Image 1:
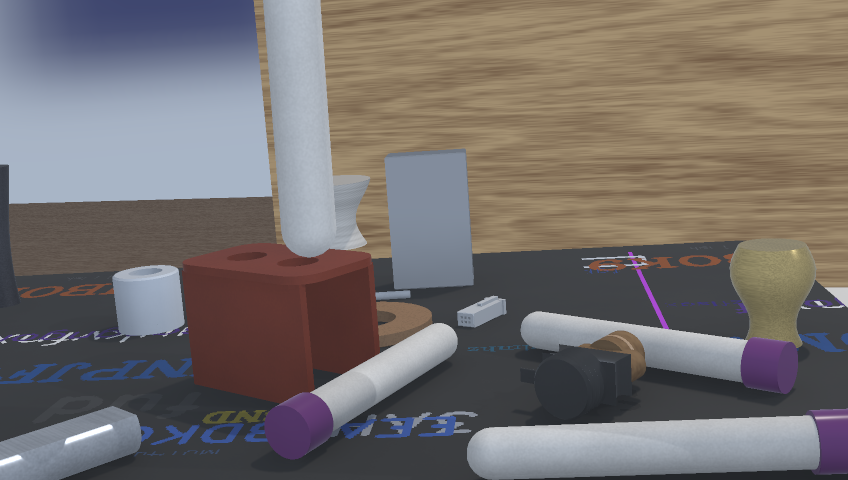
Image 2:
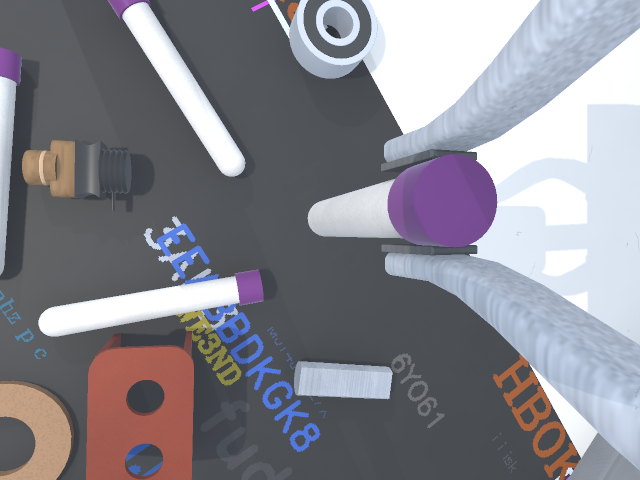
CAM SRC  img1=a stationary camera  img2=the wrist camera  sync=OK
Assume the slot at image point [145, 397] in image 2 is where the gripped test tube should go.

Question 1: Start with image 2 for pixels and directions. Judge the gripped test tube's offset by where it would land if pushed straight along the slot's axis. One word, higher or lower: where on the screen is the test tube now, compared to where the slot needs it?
higher
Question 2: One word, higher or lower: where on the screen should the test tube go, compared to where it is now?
lower
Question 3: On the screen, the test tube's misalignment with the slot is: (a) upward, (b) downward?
(a) upward
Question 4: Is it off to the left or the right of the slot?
right
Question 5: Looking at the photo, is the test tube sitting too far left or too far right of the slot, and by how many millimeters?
Too far right, 75 mm
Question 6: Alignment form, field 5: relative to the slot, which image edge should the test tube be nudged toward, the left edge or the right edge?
Left edge
